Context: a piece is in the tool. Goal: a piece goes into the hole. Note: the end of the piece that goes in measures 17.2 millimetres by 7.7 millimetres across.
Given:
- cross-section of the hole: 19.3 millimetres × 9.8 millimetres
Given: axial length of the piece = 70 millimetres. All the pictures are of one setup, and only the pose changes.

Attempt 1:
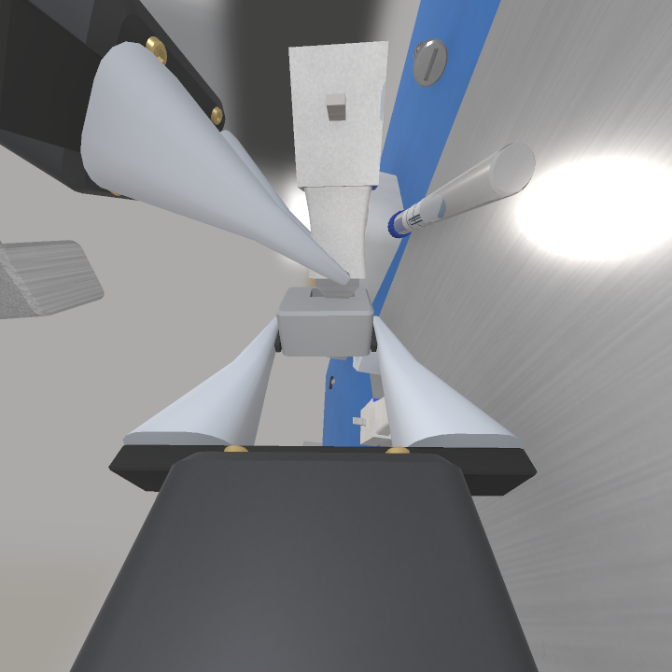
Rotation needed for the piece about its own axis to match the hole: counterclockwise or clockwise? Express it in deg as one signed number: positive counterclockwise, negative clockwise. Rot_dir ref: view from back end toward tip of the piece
3
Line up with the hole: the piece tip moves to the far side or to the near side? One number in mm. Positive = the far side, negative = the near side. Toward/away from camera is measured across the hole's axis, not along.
6.0
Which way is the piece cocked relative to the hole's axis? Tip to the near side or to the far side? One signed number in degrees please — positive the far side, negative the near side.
-7
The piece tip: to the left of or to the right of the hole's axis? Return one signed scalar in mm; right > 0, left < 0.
2.2
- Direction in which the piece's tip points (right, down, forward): [0.01, 0.90, 0.44]

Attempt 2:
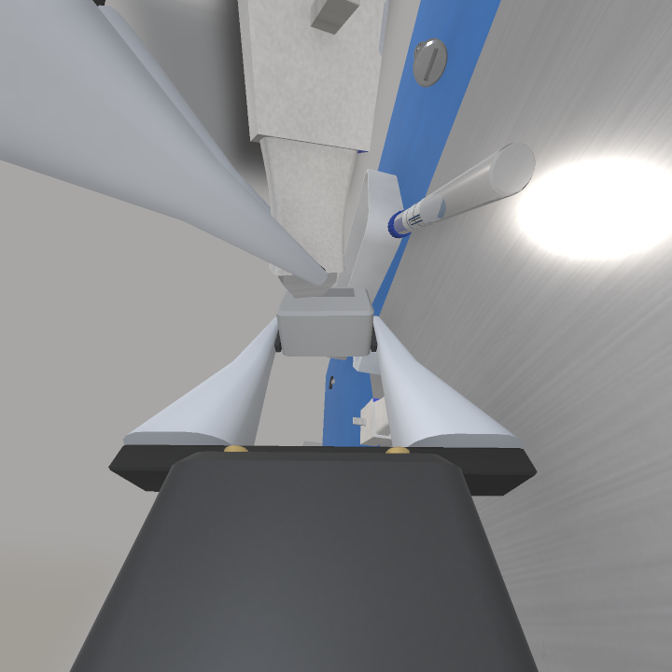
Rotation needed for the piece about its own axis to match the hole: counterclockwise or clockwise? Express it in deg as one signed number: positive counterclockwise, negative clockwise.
-24
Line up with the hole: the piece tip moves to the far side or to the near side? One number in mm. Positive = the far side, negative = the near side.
23.8
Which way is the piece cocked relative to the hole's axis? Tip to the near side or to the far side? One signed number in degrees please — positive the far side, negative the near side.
0
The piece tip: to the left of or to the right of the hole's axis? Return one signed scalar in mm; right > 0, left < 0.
-9.8
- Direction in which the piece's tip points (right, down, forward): [-0.07, 0.83, 0.55]

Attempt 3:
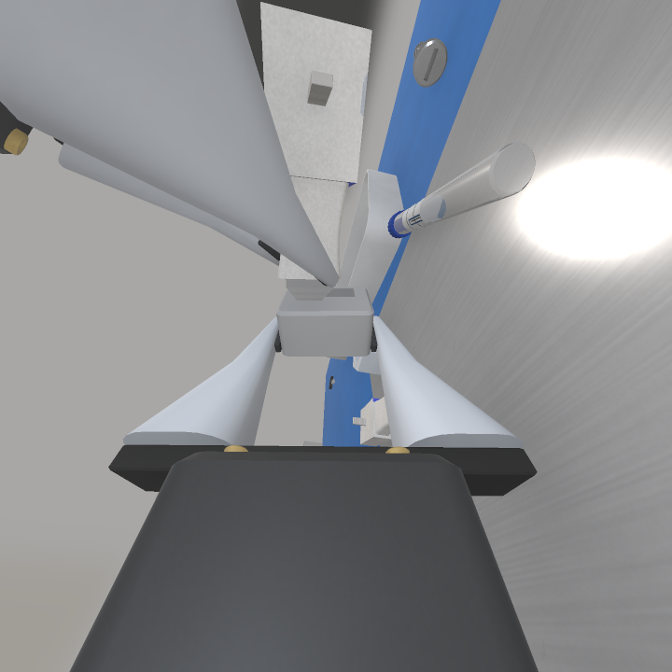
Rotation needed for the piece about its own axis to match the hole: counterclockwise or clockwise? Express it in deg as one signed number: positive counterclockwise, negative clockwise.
-12
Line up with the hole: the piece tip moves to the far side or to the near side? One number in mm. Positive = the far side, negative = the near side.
12.5
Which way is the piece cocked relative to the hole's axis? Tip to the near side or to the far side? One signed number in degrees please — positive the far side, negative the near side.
-7
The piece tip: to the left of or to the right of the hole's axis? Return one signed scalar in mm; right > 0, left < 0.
-10.0
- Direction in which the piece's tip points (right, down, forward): [-0.07, 0.89, 0.44]

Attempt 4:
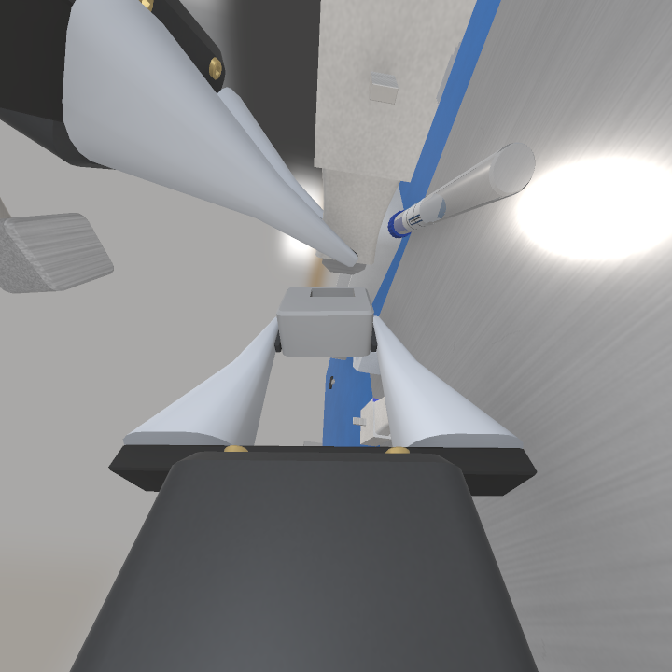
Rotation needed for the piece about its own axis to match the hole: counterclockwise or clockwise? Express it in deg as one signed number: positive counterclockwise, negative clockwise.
2
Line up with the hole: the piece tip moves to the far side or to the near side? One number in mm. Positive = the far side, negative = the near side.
-1.0
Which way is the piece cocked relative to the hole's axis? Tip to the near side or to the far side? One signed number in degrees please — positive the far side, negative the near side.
25
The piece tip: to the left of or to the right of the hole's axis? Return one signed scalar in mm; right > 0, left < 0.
4.1
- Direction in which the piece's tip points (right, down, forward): [-0.11, 0.53, 0.84]

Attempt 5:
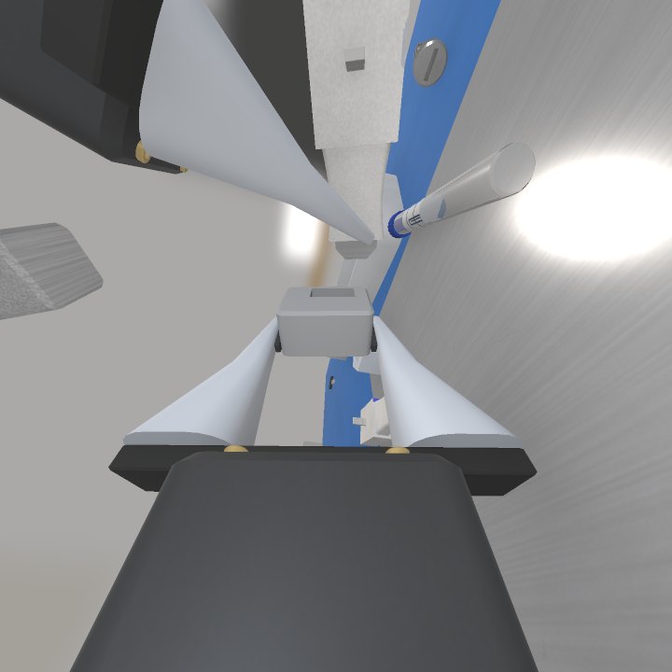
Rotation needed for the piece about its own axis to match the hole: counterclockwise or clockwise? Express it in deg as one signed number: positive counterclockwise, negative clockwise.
5
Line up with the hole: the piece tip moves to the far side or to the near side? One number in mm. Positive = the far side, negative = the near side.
-10.2
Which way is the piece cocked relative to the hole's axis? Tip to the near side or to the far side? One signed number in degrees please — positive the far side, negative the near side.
6
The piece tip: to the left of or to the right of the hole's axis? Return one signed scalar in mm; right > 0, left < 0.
10.2
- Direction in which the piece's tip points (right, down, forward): [0.07, 0.77, 0.63]

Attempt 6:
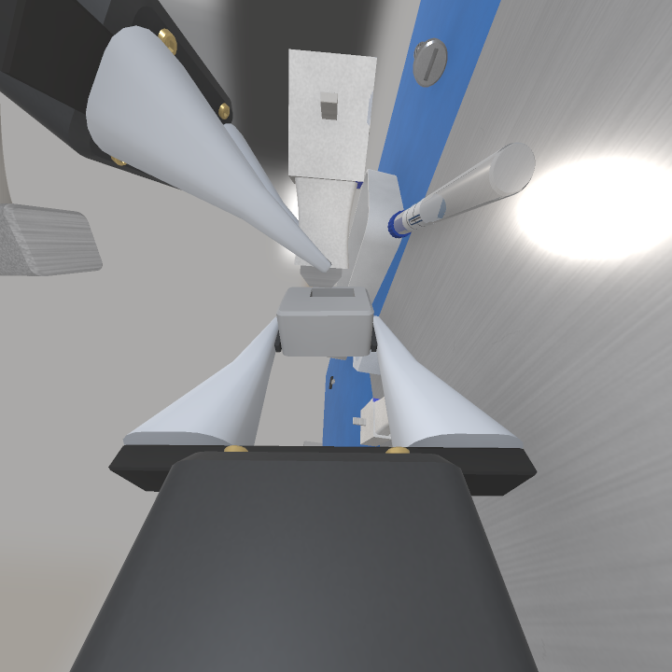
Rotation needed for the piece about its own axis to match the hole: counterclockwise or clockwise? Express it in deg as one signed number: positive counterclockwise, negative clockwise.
0
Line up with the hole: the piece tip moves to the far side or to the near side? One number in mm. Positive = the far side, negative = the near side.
-0.3
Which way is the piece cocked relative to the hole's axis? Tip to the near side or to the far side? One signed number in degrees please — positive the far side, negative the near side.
-10
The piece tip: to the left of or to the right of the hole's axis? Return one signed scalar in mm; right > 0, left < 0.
-5.2
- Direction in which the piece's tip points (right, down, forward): [-0.07, 0.92, 0.38]

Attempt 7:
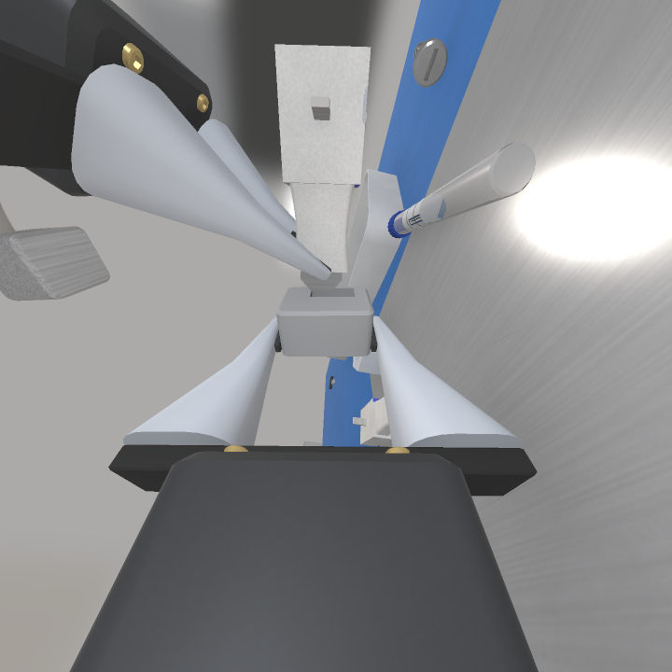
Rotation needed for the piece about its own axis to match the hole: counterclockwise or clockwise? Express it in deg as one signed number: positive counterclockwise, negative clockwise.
0
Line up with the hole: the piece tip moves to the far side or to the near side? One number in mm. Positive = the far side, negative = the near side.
-0.4
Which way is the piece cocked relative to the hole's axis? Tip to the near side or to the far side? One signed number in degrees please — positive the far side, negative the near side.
-4
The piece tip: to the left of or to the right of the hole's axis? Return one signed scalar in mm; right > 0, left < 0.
-4.8
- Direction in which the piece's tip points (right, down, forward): [-0.03, 0.88, 0.48]

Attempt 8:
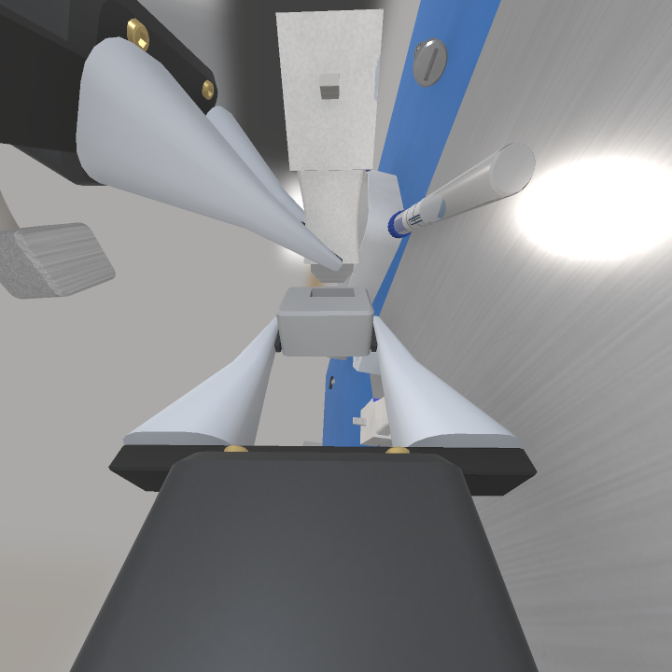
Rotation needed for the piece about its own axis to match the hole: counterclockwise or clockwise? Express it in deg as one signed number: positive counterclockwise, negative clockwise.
0
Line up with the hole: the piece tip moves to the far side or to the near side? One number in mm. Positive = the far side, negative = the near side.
0.0
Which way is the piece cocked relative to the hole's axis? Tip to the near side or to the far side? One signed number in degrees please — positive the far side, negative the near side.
0
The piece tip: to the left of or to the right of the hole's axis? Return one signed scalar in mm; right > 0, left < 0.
0.0
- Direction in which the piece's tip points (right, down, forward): [0.01, 0.84, 0.55]
